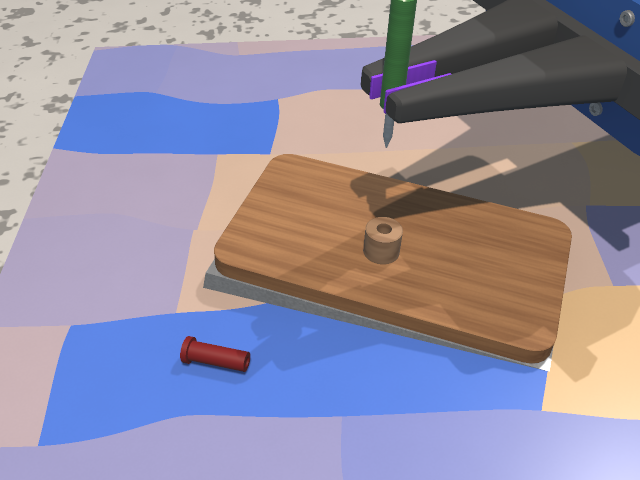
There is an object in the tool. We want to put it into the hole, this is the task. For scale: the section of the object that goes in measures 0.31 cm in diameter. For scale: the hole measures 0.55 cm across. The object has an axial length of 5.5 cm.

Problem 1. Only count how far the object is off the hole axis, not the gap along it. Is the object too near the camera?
No
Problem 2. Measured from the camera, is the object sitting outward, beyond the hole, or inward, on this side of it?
Outward
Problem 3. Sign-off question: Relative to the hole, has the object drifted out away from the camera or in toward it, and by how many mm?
Out away from the camera, 3.8 mm
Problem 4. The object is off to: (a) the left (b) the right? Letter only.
a
